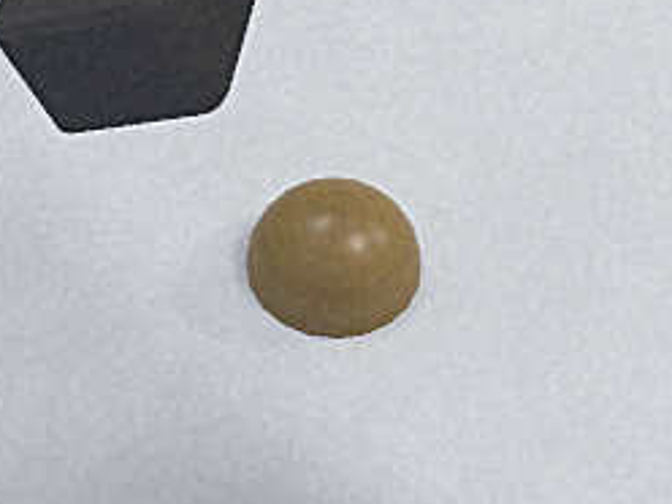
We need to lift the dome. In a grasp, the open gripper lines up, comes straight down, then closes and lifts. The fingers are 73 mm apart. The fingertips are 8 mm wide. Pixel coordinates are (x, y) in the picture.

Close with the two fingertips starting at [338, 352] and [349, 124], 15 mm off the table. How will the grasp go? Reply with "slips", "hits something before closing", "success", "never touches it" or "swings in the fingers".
slips
